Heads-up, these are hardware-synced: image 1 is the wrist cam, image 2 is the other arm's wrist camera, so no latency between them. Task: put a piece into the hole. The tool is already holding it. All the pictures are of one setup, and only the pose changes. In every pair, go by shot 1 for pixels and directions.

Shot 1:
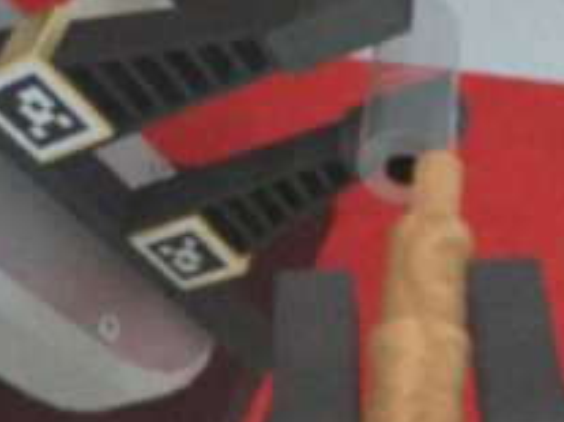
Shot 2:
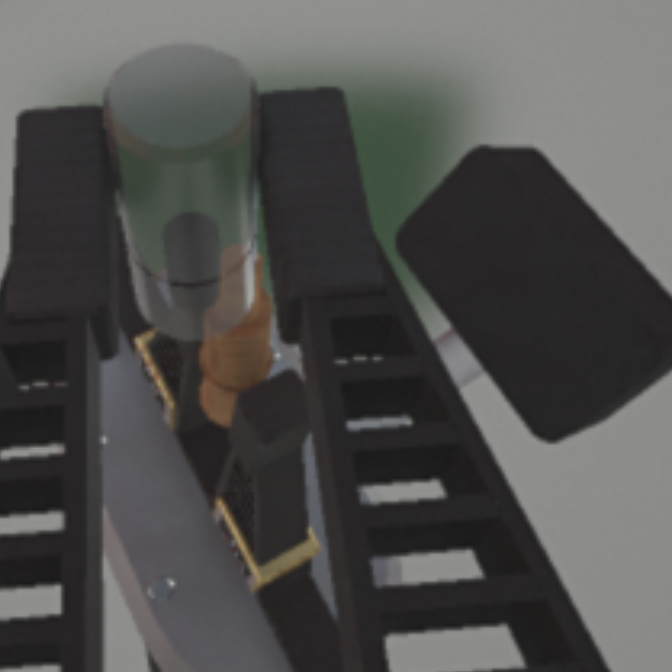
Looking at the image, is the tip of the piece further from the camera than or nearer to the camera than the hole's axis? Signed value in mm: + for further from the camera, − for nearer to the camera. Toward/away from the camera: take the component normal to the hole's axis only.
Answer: -9.5
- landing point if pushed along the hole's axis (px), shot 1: (441, 120)

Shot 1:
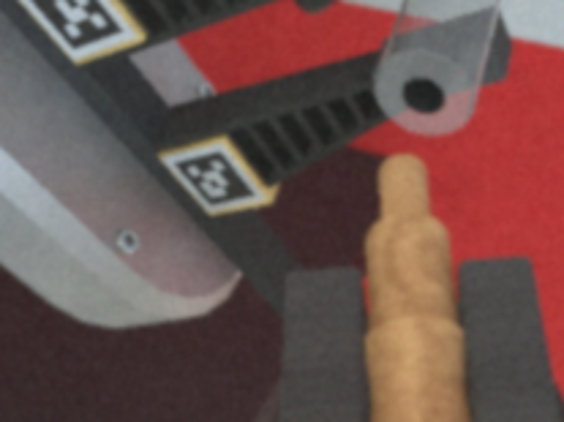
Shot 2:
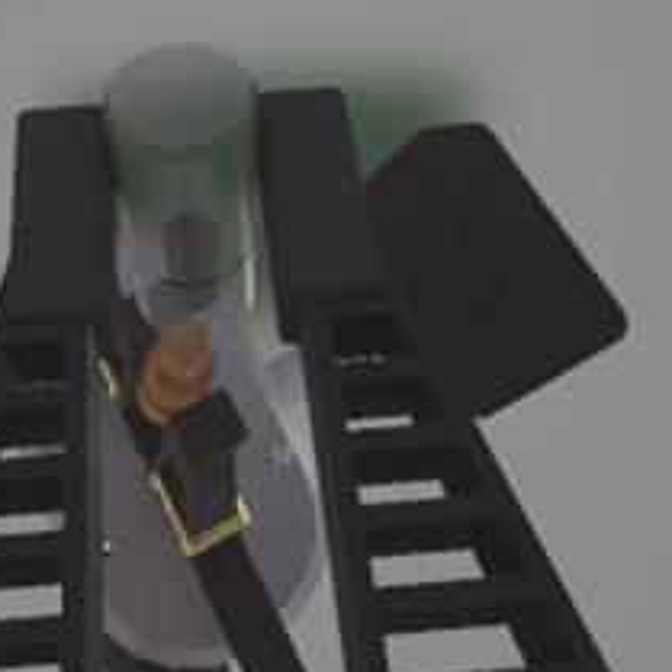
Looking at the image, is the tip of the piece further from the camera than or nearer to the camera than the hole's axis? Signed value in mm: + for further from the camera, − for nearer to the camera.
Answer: 1.3
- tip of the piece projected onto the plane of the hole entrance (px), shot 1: (423, 104)

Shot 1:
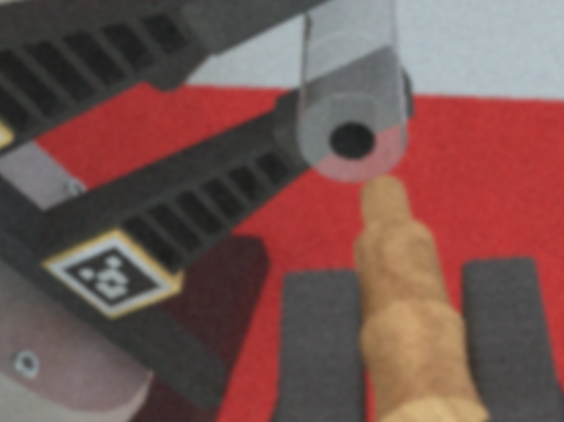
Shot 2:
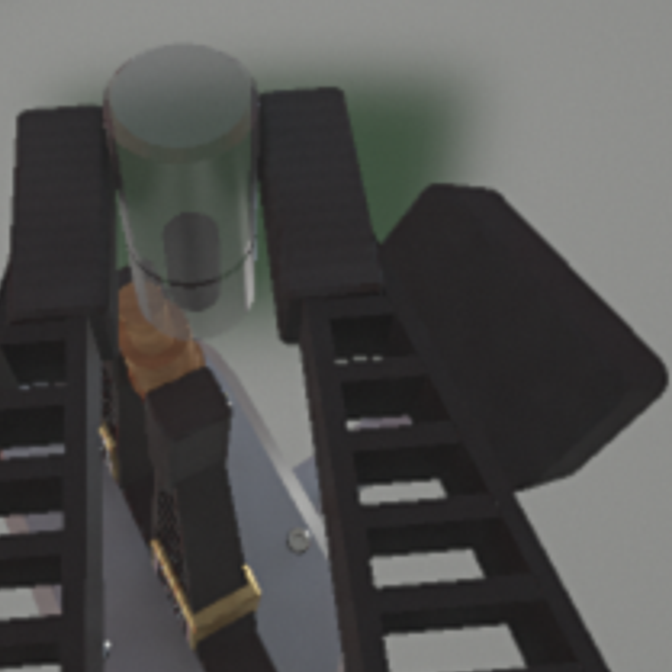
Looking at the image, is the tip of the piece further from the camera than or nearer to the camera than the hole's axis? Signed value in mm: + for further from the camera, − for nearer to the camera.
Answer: 5.8
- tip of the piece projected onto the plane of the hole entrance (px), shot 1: (381, 177)

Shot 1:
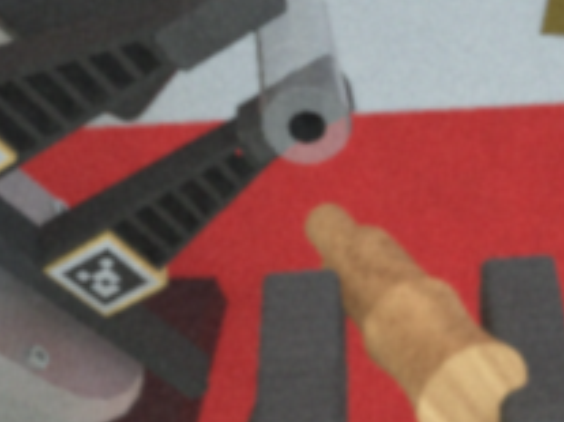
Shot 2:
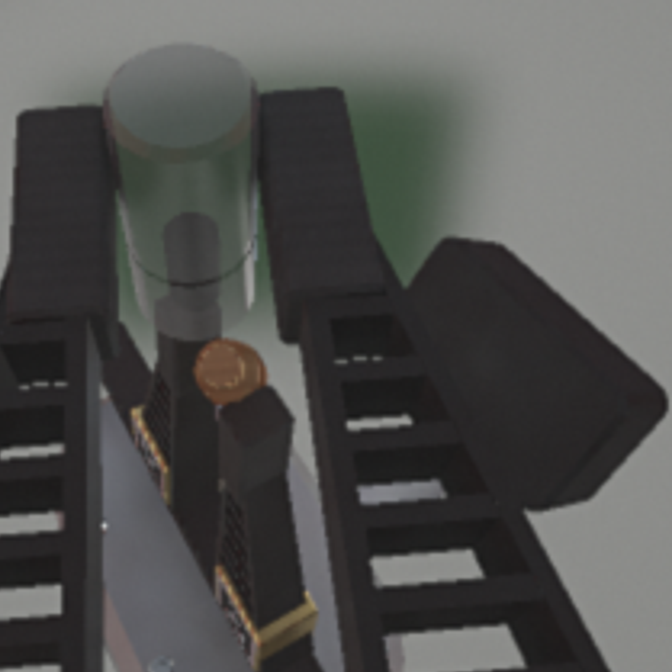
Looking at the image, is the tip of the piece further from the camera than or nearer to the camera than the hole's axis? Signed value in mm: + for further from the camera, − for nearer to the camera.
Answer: -3.4
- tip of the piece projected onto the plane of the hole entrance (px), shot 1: (309, 108)

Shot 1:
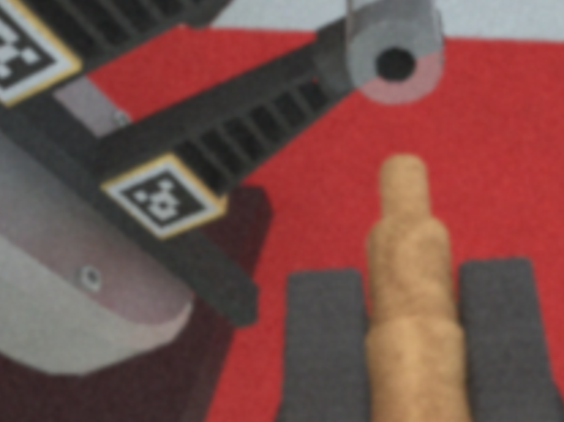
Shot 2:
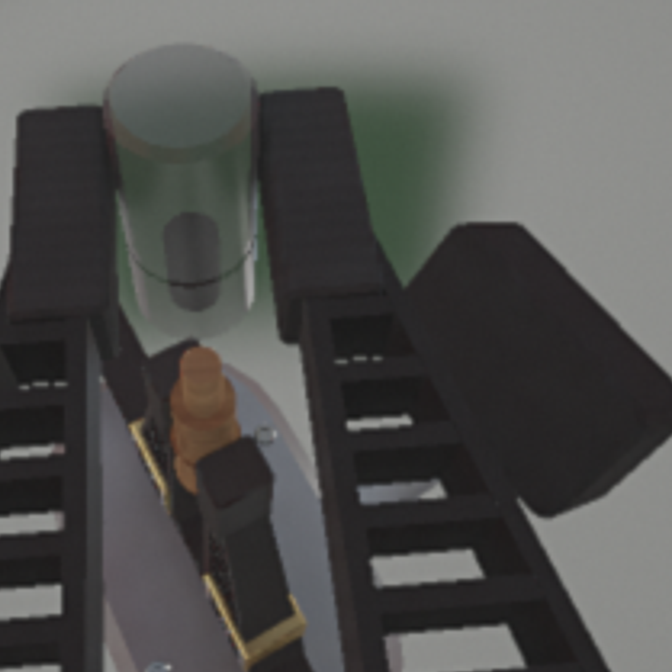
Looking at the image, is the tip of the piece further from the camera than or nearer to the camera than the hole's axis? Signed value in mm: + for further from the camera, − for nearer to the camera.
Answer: 0.0
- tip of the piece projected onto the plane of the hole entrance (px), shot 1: (395, 65)
